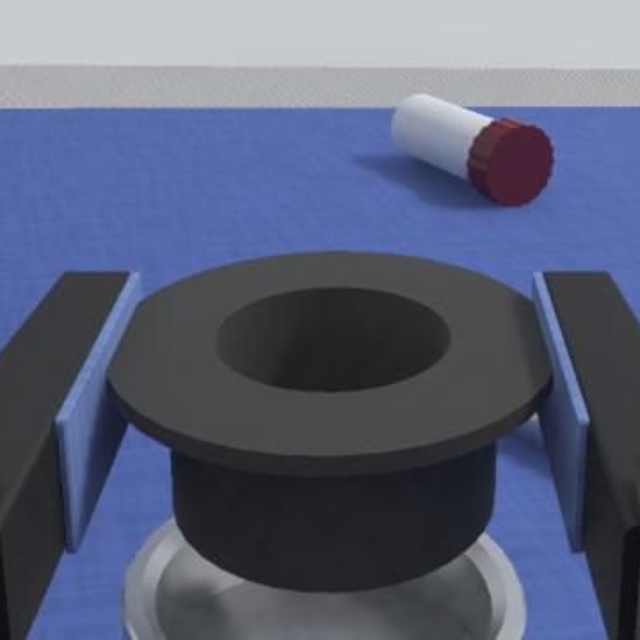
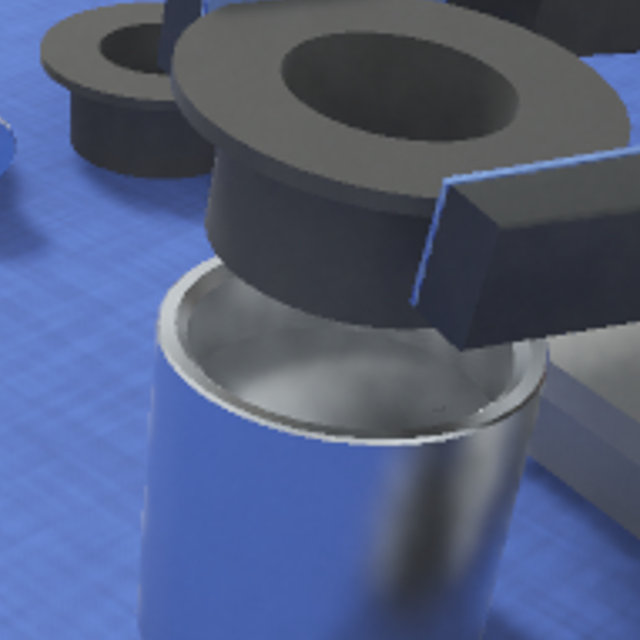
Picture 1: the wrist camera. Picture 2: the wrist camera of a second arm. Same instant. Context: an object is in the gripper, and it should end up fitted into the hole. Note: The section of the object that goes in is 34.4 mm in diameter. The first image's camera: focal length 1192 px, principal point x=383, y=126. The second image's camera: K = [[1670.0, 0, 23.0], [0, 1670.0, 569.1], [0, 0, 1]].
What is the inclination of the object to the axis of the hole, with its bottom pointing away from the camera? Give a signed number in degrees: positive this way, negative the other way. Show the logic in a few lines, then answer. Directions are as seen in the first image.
If it were straight, the object would be seen about 60° from end-on
It's seen about 57° from end-on
Its tail end leans 60 - 57 = 3° nearer to the camera, so its bottom points further from the camera
So: 3
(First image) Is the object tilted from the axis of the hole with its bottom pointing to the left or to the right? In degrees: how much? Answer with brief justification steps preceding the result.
Bottom at x=334, y=489
10 mm back along its center line: x=333, y=405
If it were straight, that would be at x=339, y=403
The difference has a component of 6.0 px to the left
At about 9.5 px/mm, that's 6.0 / 9.5 = 0.6 mm
Its tail end leans asin(0.6 / 10) = 3° that way, so its bottom points to the right
So: Right, 3 degrees
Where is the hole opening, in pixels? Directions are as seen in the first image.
x=325, y=580
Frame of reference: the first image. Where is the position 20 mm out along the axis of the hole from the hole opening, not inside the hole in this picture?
x=335, y=412
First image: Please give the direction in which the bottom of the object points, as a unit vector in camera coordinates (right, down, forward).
[0.00, 0.96, 0.27]
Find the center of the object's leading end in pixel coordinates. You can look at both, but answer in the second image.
x=361, y=240
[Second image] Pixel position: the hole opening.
x=350, y=329
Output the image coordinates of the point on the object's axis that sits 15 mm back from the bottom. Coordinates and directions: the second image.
x=392, y=113
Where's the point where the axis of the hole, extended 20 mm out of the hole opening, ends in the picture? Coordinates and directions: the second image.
x=376, y=165
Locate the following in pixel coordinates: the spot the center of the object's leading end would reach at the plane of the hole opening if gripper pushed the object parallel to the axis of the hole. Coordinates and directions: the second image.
x=348, y=327
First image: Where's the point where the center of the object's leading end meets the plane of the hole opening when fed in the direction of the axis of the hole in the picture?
x=329, y=580
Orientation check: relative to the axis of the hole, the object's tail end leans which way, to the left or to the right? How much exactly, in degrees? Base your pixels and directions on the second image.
Right, 4 degrees
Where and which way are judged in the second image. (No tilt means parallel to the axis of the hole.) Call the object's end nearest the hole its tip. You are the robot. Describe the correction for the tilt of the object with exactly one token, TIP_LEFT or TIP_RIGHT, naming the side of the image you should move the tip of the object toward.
TIP_RIGHT
